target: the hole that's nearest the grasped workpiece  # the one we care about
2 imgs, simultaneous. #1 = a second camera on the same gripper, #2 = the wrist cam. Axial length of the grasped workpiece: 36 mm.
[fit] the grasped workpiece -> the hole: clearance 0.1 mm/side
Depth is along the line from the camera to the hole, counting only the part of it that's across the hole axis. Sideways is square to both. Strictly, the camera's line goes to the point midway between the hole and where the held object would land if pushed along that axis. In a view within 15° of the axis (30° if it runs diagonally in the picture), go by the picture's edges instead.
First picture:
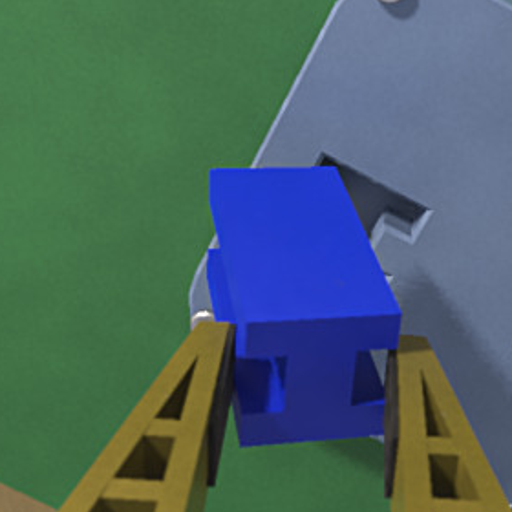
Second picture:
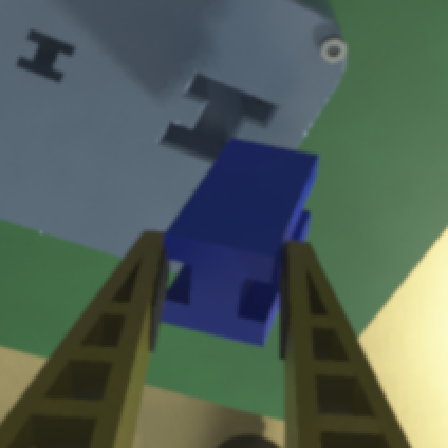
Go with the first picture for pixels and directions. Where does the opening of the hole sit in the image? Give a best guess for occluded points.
(348, 232)
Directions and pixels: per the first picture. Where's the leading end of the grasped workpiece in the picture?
(270, 222)
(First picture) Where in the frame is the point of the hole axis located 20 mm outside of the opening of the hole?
(332, 287)
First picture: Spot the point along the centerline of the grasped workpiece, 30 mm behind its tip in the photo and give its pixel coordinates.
(309, 349)
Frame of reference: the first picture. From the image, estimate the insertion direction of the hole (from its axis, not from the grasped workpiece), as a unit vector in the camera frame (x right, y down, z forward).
[0.08, -0.35, 0.93]
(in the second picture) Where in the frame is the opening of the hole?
(218, 124)
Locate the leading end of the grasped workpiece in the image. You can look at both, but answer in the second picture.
(270, 184)
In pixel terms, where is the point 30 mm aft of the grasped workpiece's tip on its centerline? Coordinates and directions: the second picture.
(226, 269)
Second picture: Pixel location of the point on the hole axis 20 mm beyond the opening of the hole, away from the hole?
(220, 183)
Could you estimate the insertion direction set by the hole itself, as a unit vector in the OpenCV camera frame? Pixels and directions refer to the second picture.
[-0.09, -0.56, 0.82]
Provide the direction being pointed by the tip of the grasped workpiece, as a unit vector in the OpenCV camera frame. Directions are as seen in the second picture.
[0.23, -0.41, 0.88]
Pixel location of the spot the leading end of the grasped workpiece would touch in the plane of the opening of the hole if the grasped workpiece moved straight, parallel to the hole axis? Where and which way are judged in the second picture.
(265, 147)
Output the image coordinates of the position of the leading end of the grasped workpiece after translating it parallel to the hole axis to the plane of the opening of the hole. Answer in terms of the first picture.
(284, 191)
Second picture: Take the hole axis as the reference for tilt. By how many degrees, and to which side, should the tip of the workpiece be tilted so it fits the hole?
18° to the left
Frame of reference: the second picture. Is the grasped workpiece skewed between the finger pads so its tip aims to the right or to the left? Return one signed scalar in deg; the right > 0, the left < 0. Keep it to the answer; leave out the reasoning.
+14
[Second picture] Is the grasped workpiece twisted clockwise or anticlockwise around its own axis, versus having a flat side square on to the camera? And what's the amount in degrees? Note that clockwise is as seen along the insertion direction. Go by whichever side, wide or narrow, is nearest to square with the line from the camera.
Anticlockwise, 18°
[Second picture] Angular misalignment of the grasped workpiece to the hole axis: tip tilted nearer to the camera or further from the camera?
Further
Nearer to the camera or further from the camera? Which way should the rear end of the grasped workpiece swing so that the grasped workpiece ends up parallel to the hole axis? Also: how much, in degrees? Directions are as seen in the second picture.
Further, 10°
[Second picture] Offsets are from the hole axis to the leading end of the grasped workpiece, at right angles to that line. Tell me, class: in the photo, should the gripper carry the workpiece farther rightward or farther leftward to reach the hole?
It should carry it farther leftward.
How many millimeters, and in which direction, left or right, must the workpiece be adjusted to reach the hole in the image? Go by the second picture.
9.2 mm, left
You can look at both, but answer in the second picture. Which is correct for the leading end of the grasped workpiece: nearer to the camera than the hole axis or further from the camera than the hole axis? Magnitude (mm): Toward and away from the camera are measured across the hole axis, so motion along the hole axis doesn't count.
Further, 6.9 mm
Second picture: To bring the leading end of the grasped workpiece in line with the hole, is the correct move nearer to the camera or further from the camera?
Nearer
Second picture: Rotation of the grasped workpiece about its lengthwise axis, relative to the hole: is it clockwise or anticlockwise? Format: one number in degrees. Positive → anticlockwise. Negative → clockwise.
+23
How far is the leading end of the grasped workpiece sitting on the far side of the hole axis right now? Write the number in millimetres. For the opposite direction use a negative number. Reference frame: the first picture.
-2.7
